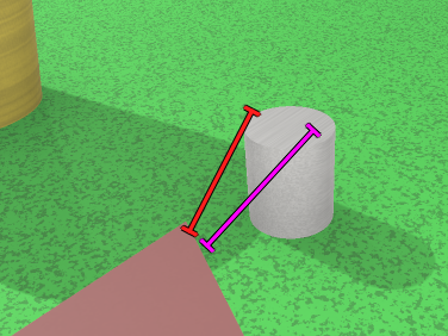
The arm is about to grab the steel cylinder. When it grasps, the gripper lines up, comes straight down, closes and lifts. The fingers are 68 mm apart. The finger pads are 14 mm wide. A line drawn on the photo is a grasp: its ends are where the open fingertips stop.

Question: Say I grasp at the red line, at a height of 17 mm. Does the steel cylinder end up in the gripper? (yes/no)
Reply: no
